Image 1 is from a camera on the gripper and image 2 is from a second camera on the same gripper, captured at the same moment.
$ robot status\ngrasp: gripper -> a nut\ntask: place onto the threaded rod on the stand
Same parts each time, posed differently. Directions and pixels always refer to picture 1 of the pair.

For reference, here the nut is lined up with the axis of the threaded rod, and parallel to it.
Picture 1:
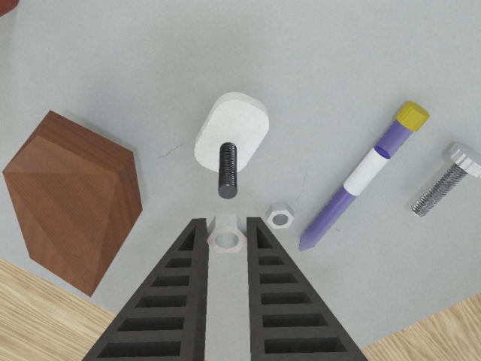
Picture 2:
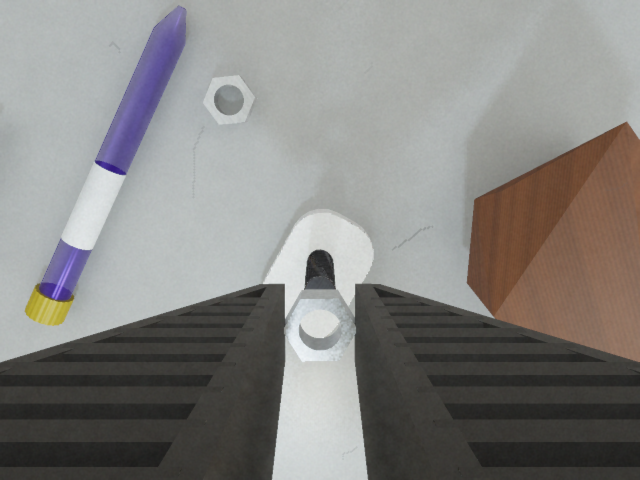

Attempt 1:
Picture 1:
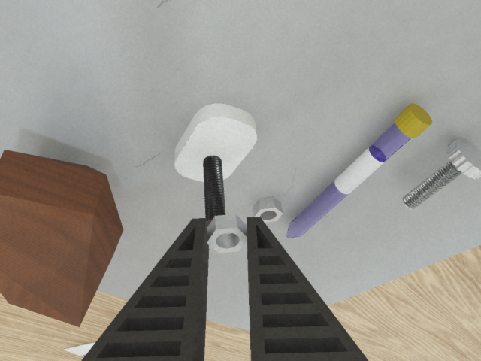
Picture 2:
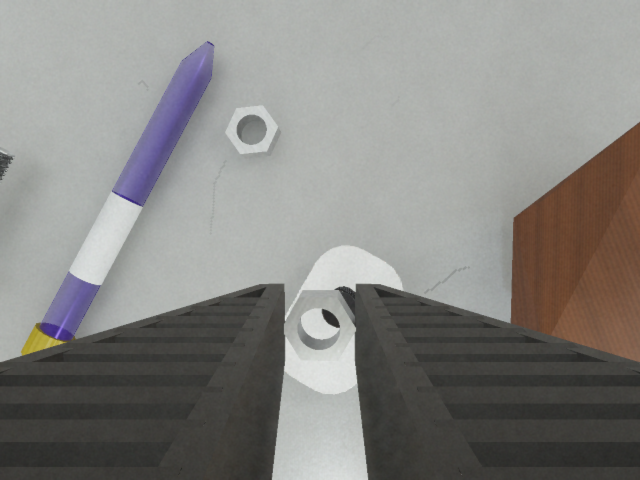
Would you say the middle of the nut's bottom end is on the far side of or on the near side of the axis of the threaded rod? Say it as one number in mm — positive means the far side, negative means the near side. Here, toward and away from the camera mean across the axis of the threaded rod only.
-1.9
